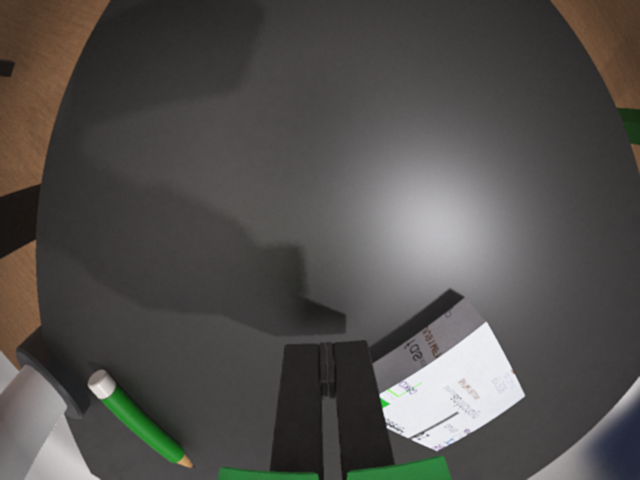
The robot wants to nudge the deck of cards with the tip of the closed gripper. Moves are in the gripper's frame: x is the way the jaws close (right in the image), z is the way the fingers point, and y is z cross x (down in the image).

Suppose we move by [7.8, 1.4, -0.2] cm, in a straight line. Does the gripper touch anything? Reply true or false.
true

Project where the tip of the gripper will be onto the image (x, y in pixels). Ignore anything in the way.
[489, 352]
